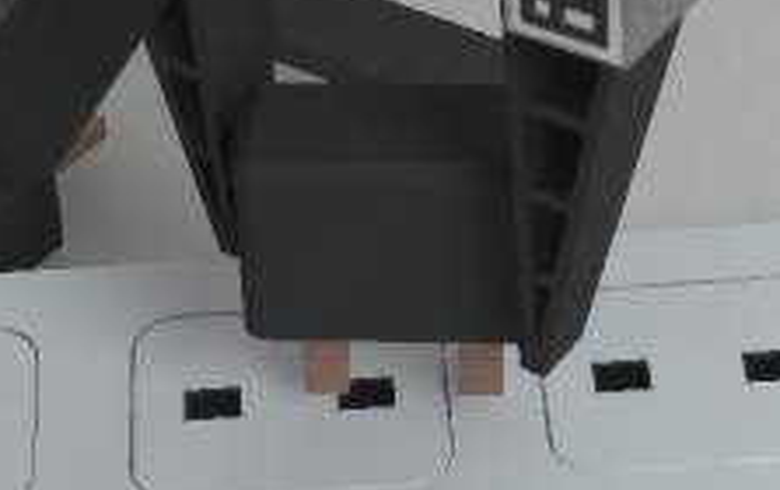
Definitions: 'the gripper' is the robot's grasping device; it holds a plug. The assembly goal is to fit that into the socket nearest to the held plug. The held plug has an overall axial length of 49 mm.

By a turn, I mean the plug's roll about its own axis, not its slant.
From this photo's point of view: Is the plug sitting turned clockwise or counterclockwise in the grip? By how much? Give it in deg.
30° counterclockwise
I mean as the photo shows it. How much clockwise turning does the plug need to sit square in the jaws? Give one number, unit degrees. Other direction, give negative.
30
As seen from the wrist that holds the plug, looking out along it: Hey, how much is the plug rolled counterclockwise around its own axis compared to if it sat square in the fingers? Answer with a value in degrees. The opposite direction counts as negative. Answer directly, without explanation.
30
